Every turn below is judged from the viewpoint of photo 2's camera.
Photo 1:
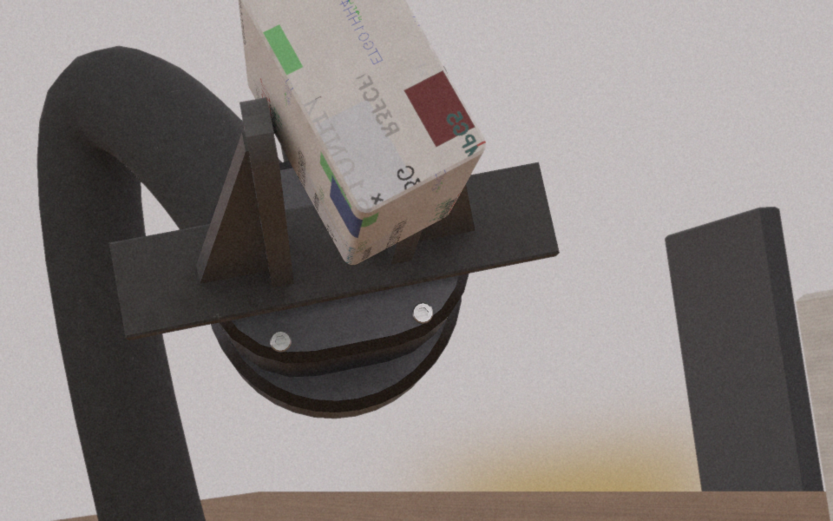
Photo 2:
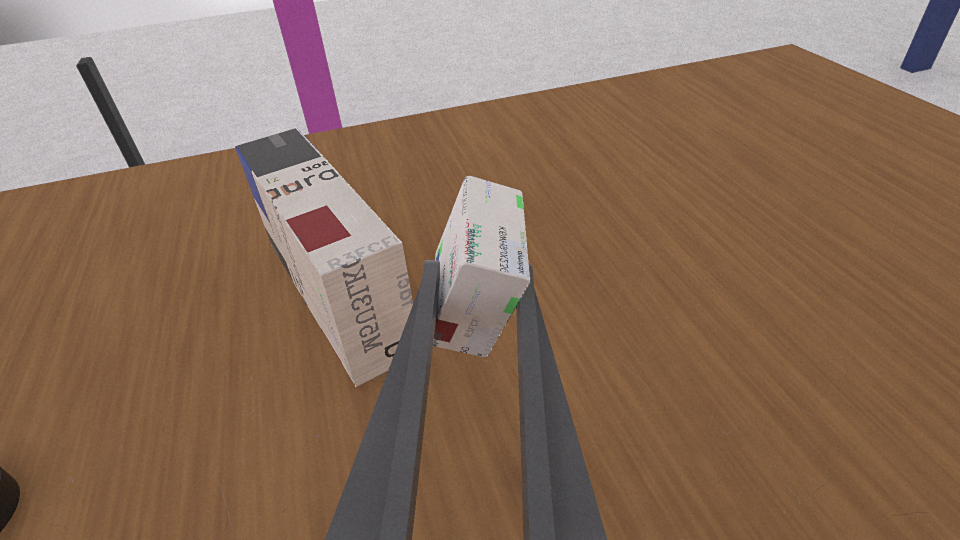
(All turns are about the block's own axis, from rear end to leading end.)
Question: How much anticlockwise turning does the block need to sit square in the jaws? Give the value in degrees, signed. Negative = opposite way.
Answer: 17
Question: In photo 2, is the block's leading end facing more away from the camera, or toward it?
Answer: away
